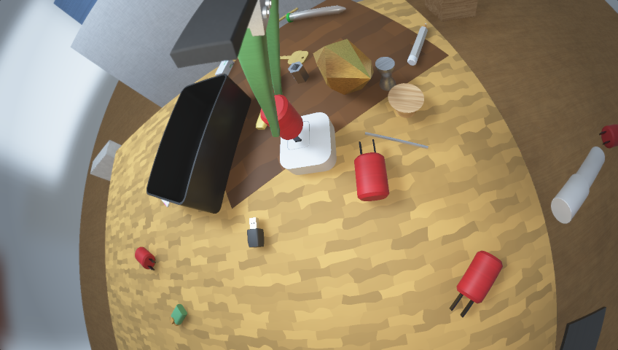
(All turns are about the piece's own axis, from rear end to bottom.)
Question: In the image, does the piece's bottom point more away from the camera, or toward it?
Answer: Away
